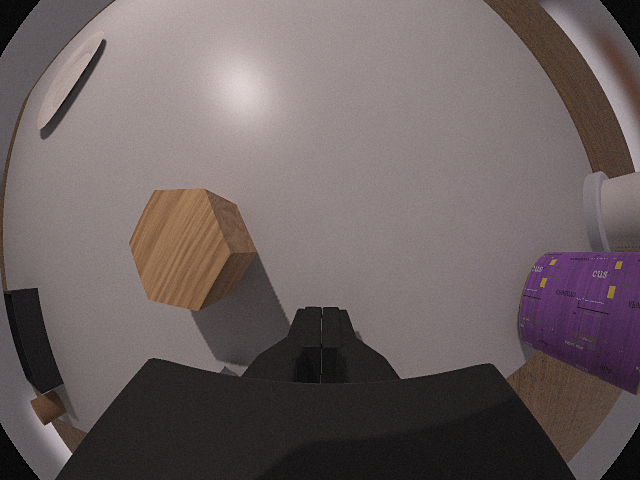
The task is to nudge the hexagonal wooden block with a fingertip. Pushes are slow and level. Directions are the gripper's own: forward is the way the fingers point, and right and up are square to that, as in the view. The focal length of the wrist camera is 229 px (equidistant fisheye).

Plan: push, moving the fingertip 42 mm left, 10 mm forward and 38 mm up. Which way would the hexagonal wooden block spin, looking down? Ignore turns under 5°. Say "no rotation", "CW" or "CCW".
CCW
